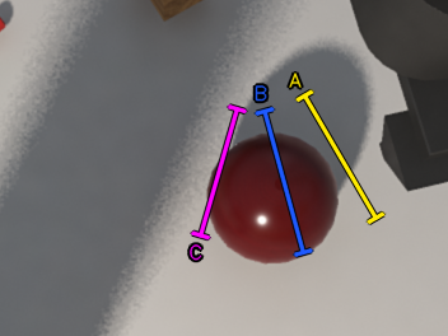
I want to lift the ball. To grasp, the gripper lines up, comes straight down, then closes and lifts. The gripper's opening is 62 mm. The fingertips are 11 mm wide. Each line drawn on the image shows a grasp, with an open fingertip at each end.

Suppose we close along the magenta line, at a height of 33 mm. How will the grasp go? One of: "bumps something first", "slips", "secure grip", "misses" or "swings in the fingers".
slips
